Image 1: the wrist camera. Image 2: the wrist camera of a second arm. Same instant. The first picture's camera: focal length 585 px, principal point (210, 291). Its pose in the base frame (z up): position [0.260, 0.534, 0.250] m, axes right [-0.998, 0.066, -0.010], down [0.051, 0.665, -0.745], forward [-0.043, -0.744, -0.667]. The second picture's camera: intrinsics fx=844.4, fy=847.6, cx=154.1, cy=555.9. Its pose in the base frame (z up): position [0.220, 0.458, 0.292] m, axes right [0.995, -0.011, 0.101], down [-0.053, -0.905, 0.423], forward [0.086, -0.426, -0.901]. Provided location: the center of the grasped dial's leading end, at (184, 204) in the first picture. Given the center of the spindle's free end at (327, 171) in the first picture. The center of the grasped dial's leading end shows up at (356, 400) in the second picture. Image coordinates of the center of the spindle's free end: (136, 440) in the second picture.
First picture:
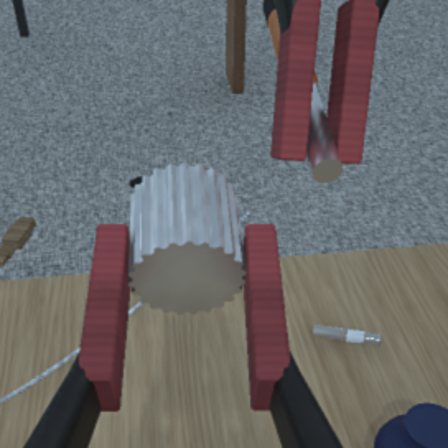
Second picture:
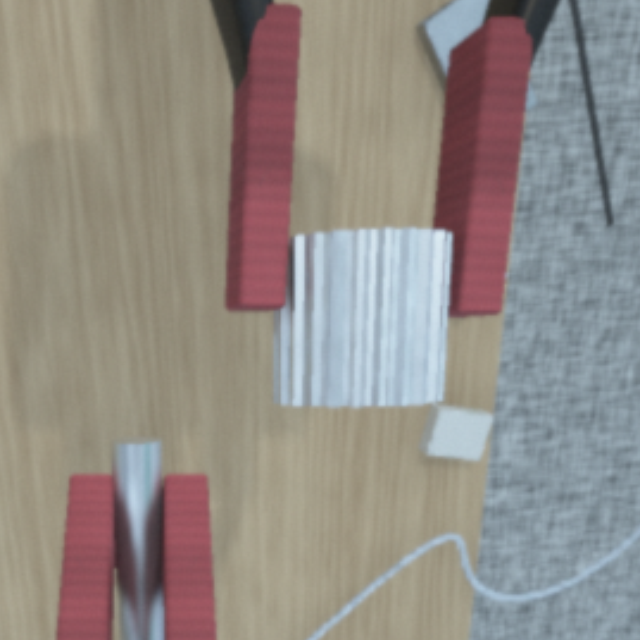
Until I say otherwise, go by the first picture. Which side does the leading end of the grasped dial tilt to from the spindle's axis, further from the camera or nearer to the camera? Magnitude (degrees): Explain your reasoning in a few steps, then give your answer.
If it were straight, the grasped dial would be seen about 42° from end-on
It's seen about 45° from end-on
Its rear end leans 45 - 42 = 3° further from the camera, so its leading end points nearer to the camera
=> nearer, 3°

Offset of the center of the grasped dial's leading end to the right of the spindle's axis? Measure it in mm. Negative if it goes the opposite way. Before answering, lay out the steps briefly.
Leading end at (184, 204), spindle at (327, 171)
Gap along the axis ≈ 3.6 mm
Pushed straight on, it lands at (183, 192)
Its miss has a component of 145.4 px to the left
Scale that way ≈ 4.64 px/mm
Offset = 145.4 / 4.64 = 31.3 mm
=> -31.3
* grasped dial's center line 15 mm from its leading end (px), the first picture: (186, 257)
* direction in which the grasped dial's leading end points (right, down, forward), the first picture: [-0.06, -0.80, 0.60]
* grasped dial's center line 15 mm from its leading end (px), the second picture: (359, 287)
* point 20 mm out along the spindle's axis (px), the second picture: (130, 280)
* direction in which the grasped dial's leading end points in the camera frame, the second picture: [0.03, 0.97, 0.24]
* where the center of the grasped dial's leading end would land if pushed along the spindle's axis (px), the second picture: (355, 426)

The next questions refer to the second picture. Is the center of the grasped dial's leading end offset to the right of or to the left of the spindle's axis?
right

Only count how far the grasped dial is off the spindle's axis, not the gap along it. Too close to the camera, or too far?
Too far.
